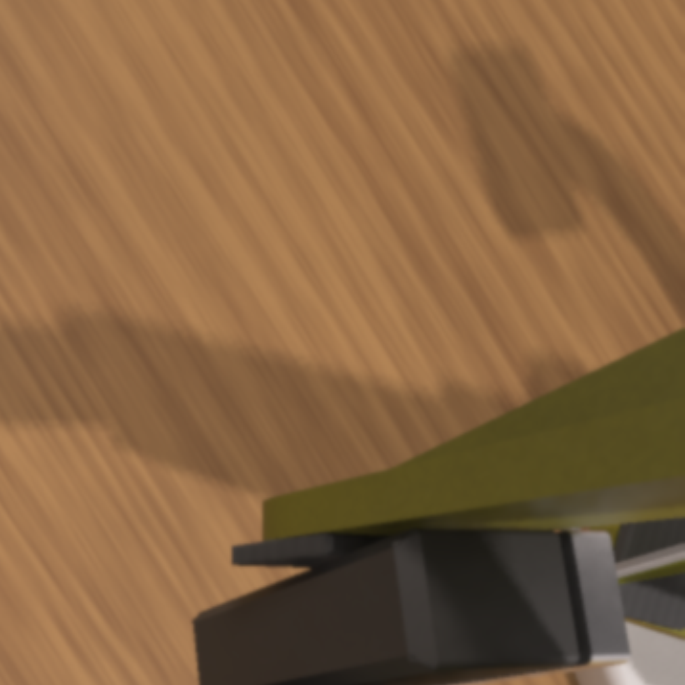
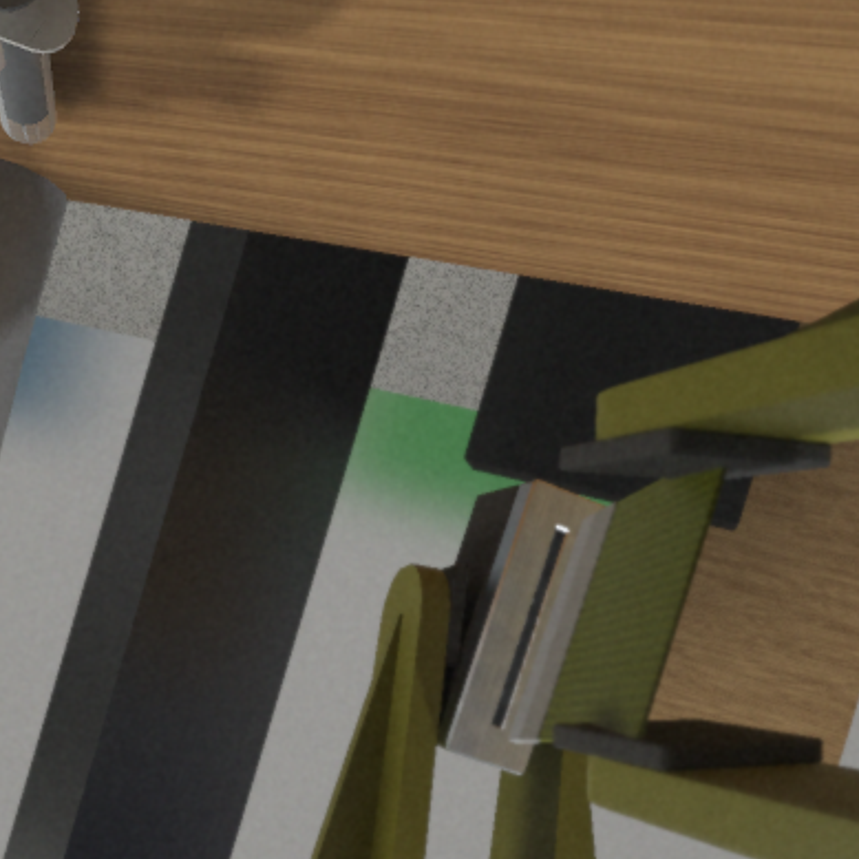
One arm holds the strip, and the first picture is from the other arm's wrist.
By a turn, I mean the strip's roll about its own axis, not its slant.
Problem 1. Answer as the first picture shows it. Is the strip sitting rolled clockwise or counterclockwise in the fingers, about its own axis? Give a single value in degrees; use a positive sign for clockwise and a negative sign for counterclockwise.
-20.6
